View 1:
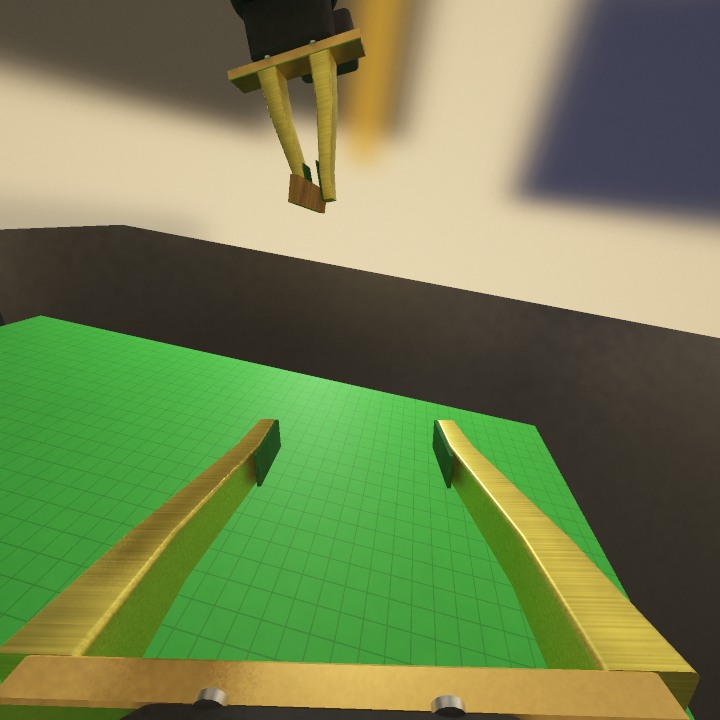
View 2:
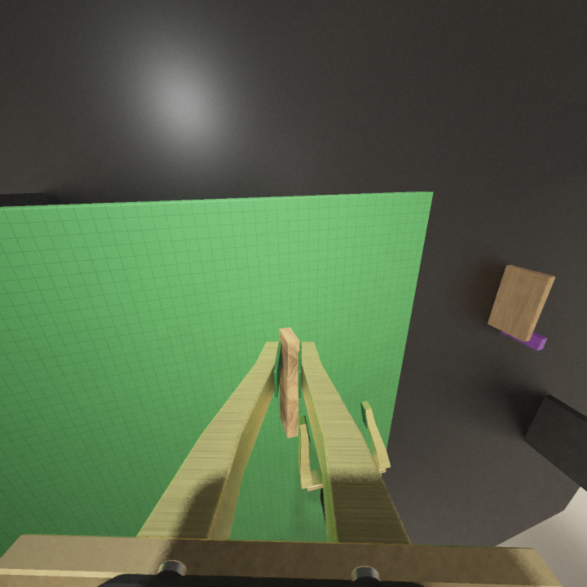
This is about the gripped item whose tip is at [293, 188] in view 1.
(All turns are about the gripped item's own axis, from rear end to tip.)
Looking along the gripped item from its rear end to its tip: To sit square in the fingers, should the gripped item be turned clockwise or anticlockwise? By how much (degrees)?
Clockwise, 19°
